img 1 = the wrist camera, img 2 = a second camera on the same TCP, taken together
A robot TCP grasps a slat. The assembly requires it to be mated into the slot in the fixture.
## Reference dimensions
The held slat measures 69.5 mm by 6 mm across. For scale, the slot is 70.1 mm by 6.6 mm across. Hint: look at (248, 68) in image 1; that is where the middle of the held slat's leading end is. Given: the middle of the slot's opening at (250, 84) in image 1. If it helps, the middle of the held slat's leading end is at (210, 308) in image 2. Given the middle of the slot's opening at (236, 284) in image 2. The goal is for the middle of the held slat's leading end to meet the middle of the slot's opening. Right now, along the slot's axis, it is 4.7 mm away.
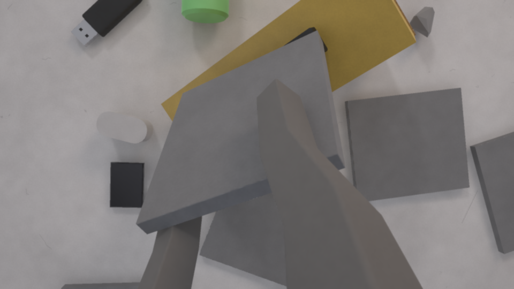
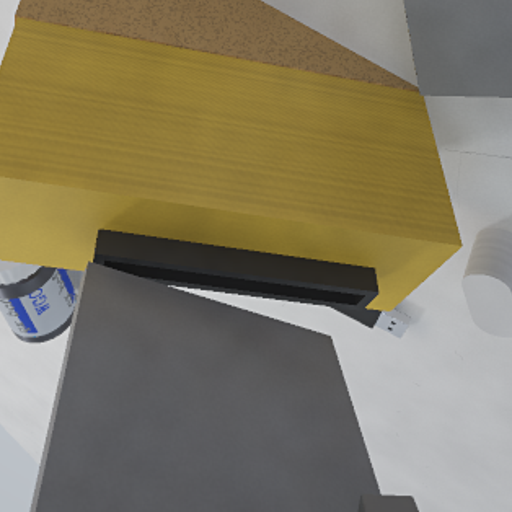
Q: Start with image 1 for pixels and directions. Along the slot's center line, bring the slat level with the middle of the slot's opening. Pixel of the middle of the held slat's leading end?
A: (252, 67)
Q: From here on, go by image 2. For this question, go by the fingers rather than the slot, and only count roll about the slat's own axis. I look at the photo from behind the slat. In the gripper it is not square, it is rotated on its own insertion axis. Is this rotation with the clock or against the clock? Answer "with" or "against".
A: with
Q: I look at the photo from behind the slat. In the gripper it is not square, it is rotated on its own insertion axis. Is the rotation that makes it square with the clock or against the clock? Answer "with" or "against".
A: against
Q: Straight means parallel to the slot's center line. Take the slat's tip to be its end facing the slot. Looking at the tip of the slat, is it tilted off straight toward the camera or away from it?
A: Away
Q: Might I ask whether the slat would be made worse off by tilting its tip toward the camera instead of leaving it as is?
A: No
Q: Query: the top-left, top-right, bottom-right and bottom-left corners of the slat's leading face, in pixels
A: (88, 260), (330, 335), (320, 350), (81, 278)
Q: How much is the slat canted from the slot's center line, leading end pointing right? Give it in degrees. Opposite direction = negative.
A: -4.7
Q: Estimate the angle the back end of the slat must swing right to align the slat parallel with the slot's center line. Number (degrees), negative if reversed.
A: -4.7
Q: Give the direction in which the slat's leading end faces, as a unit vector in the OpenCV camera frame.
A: [-0.05, -0.40, 0.91]
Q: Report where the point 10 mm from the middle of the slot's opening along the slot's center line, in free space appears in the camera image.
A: (235, 320)
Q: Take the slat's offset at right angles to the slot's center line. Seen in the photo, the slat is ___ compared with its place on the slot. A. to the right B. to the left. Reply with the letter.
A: B
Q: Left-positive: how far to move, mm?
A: -6.7 mm
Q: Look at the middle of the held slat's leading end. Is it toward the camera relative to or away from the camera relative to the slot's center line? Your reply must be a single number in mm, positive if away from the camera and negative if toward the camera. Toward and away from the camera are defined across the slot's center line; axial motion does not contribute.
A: +4.8
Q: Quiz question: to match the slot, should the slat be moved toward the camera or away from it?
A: Toward it
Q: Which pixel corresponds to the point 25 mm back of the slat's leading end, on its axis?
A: (215, 382)
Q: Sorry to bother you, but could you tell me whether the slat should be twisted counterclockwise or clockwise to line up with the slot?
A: Counterclockwise
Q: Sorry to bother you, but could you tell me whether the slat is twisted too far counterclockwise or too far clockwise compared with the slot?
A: Clockwise
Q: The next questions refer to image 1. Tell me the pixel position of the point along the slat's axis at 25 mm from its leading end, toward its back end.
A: (244, 98)
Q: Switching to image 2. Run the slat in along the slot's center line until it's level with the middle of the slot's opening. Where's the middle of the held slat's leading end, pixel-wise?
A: (210, 291)
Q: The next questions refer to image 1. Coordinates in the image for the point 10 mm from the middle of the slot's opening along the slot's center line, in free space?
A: (242, 88)
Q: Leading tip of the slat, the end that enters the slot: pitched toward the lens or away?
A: Away
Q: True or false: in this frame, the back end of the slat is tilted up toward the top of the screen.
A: False
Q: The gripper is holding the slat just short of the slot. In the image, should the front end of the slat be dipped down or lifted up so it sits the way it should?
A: down
